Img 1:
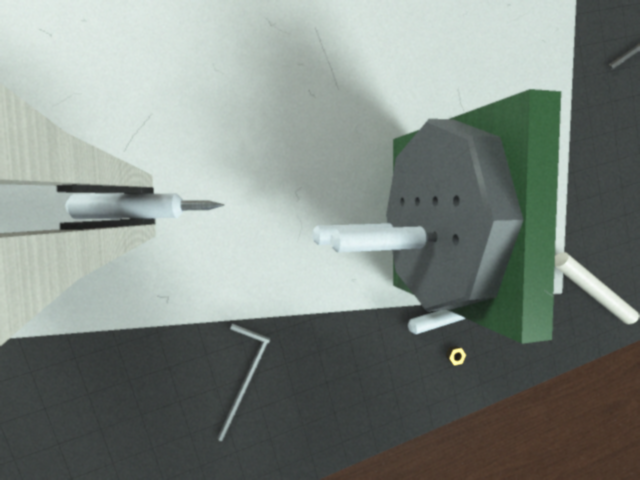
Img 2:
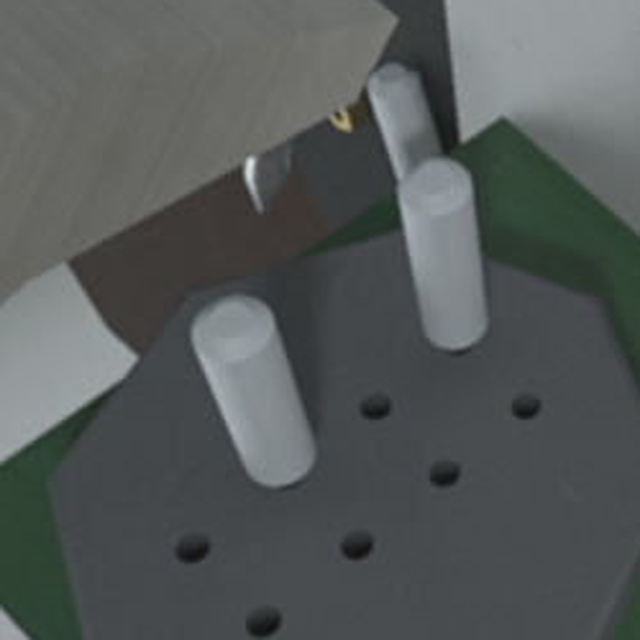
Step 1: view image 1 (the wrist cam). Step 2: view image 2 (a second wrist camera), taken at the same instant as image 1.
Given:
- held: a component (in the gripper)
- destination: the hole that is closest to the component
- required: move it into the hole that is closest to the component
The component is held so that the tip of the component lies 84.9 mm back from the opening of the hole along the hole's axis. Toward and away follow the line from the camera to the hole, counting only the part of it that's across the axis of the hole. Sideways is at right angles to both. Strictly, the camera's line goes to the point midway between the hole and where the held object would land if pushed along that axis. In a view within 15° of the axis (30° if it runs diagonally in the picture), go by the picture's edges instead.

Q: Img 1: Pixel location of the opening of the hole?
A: x=435, y=201
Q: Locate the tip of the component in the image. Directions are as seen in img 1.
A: x=224, y=204
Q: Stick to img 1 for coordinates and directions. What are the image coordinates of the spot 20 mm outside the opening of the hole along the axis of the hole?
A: x=390, y=202
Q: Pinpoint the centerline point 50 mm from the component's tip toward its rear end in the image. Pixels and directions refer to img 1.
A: x=84, y=206
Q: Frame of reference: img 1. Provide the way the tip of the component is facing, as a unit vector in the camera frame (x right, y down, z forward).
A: [1.00, -0.01, 0.01]
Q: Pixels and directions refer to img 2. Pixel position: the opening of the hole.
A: x=357, y=545
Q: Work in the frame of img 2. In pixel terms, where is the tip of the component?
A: x=262, y=210
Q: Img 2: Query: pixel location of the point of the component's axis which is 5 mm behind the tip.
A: x=265, y=176
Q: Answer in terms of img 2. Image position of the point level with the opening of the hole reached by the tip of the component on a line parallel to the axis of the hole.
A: x=364, y=539
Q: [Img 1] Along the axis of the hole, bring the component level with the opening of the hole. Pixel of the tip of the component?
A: x=433, y=201
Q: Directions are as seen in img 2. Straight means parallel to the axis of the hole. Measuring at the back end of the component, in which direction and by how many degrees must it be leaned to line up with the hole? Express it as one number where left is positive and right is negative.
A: +13°
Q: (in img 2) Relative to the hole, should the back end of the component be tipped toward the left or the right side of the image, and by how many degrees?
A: Toward the left side, 13 degrees
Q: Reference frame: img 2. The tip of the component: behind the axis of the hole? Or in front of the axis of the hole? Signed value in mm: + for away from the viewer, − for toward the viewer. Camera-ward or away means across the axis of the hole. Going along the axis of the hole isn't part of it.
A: 0.5
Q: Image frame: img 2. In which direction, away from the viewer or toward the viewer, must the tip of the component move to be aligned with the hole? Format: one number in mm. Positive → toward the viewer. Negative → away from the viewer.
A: 0.5
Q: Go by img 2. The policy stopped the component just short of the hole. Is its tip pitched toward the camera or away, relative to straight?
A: Its tip is pitched toward the camera.
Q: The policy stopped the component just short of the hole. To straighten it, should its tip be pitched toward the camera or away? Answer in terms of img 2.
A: Its tip should be pitched away from the camera.
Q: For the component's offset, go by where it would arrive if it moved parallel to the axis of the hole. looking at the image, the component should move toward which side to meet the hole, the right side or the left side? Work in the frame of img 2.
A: the left side
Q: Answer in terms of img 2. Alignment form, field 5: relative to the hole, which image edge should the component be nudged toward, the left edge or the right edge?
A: Left edge
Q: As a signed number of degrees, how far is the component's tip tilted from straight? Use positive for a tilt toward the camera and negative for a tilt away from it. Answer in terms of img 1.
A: +14°
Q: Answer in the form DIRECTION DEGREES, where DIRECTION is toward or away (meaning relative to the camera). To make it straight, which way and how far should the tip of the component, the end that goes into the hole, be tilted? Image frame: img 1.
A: away 14
